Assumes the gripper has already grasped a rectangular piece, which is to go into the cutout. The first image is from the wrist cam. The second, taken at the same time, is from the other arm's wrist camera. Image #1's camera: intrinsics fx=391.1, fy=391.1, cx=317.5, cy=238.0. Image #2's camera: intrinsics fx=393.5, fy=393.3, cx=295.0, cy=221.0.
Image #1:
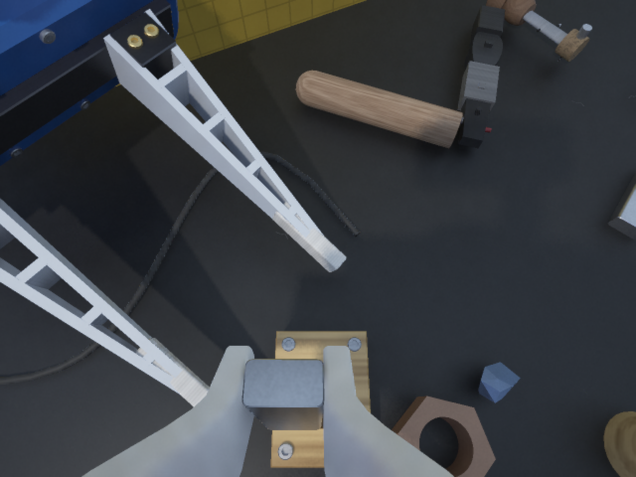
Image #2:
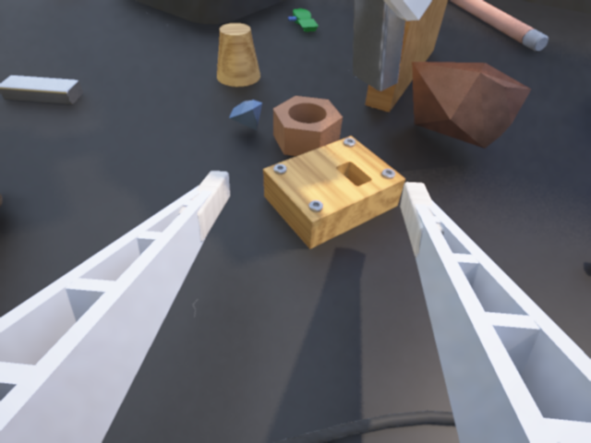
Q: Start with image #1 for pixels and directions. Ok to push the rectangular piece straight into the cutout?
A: Not yet. Tilt the rectangular piece's back end 8° down in the image, pivoting on its tip. Shift the rectangular piece 3.5 mm right and 1.7 mm down in the image. Then push it straight in.

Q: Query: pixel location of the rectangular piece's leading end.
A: (294, 412)

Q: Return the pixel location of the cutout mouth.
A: (309, 415)

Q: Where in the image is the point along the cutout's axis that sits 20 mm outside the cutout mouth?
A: (308, 416)

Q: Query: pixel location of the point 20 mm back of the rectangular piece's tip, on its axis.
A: (290, 401)

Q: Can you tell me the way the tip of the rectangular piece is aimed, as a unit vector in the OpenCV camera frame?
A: [-0.01, 0.52, 0.86]

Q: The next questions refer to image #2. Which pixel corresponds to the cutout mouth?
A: (353, 173)

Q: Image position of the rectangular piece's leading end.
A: (374, 78)

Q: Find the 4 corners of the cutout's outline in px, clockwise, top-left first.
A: (334, 167), (350, 160), (373, 179), (356, 187)

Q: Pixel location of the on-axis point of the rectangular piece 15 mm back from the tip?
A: (377, 35)

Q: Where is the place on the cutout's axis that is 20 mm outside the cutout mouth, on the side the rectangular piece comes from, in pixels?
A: (360, 135)

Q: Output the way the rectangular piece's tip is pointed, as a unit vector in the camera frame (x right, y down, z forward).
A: [0.09, 0.63, 0.77]

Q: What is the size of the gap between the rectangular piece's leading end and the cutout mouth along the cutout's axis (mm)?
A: 46.1

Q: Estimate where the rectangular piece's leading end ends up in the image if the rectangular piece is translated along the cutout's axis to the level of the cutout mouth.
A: (355, 179)

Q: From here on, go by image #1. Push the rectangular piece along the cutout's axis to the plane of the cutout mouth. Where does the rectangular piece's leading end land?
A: (300, 410)
